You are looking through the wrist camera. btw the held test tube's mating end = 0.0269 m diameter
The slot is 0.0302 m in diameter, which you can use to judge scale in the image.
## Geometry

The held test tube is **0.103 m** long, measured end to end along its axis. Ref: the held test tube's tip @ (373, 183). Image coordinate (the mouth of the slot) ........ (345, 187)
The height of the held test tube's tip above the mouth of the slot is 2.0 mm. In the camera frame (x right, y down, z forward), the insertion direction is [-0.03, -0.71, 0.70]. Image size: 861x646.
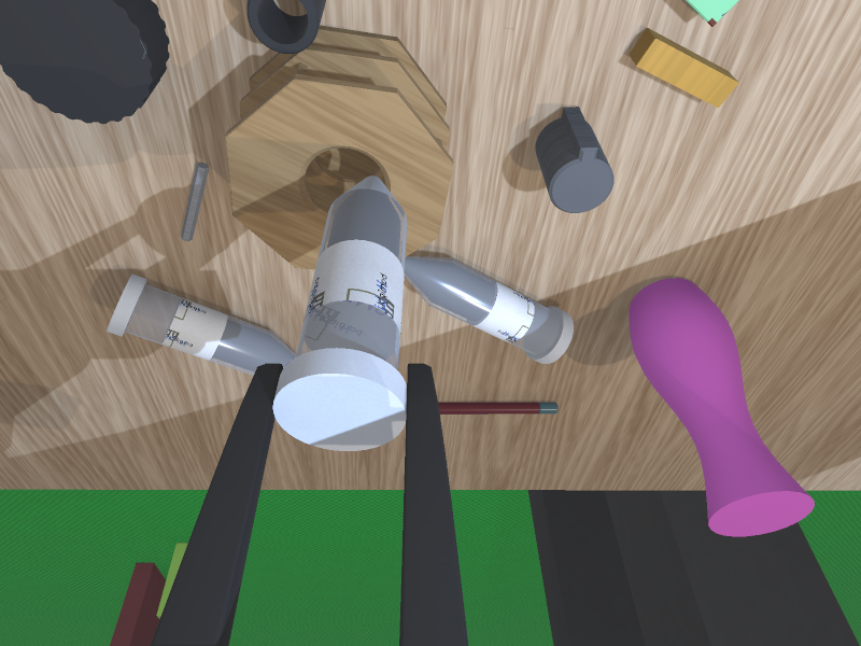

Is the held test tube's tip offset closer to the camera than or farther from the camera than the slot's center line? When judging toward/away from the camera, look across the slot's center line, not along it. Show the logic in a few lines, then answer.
Leading end at (373, 183), slot at (345, 187)
Gap along the axis ≈ 2.0 mm
Pushed straight in, it lands at (373, 180)
Its miss has a component of 10.3 px closer to the camera
Scale that way ≈ 2.31 px/mm
Offset = 10.3 / 2.31 = 4.5 mm
Final answer: Closer
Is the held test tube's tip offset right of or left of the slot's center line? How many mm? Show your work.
Leading end at (373, 183), slot at (345, 187)
Gap along the axis ≈ 2.0 mm
Pushed straight in, it lands at (373, 180)
Its miss has a component of 27.4 px right
Scale that way ≈ 2.72 px/mm
Offset = 27.4 / 2.72 = 10.1 mm
Final answer: 10.1 mm right
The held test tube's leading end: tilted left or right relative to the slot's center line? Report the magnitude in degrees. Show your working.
Leading end at (373, 183)
50 mm back along its center line: (360, 273)
If it were straight, that would be at (367, 273)
The difference has a component of 7.0 px left
At about 3.27 px/mm, that's 7.0 / 3.27 = 2.1 mm
Its back end leans asin(2.1 / 50) = 2° that way, so its leading end points right
Final answer: 2° right
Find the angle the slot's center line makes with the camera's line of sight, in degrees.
33
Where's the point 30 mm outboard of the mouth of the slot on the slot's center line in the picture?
(338, 237)
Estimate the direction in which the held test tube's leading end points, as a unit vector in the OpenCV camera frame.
[0.01, -0.71, 0.70]
